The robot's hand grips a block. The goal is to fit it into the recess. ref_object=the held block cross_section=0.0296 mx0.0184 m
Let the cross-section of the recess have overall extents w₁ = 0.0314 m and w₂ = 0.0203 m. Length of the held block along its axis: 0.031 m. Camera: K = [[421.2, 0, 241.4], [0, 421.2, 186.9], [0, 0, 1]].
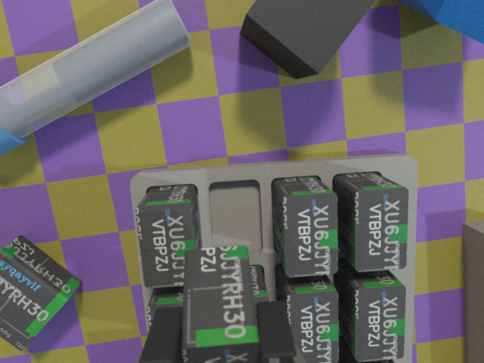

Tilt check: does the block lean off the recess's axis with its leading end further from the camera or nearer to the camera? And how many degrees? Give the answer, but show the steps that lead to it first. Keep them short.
Leading end at [218, 280]
20 mm back along its center line: [221, 338]
If it were straight, that would be at [218, 312]
The difference has a component of 29.9 px further from the camera
At about 3.39 px/mm, that's 29.9 / 3.39 = 8.8 mm
Its rear end leans asin(8.8 / 20) = 26° that way, so its leading end points nearer to the camera
So: nearer, 26°
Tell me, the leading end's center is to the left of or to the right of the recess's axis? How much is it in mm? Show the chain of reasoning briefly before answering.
Leading end at [218, 280], recess at [236, 219]
Gap along the axis ≈ 40.5 mm
Pushed straight in, it lands at [218, 237]
Its miss has a component of 19.1 px to the left
Scale that way ≈ 2.49 px/mm
Offset = 19.1 / 2.49 = 7.7 mm
So: left, 7.7 mm
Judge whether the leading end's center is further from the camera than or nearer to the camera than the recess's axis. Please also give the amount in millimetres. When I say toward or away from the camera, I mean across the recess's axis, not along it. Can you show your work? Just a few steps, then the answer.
Leading end at [218, 280], recess at [236, 219]
Gap along the axis ≈ 40.5 mm
Pushed straight in, it lands at [218, 237]
Its miss has a component of 17.2 px further from the camera
Scale that way ≈ 2.38 px/mm
Offset = 17.2 / 2.38 = 7.2 mm
So: further, 7.2 mm
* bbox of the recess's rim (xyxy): [208, 178, 263, 257]
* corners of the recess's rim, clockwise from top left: [208, 182], [259, 178], [263, 254], [214, 257]
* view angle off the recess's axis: 17°
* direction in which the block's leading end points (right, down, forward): [-0.09, -0.62, 0.78]
